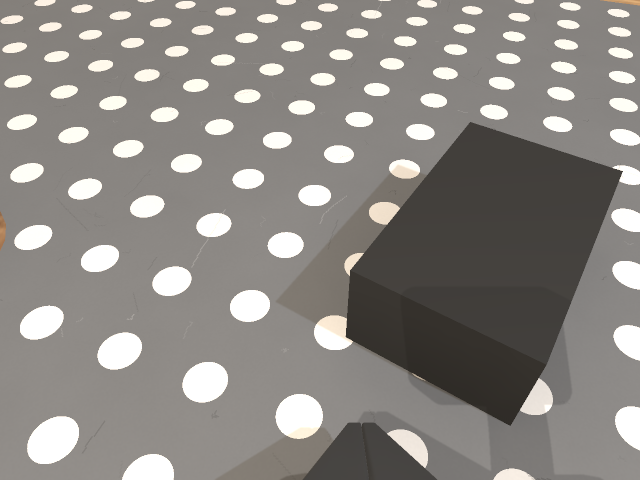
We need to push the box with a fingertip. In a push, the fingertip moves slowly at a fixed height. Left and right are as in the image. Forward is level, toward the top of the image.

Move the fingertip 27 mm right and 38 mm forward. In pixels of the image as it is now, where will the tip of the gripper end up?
(448, 316)

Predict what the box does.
It slides along with almost no turn.

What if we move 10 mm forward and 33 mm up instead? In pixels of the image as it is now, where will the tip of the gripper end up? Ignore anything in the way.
(367, 333)

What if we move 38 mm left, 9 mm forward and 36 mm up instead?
(181, 327)

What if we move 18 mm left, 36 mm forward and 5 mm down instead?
(291, 333)
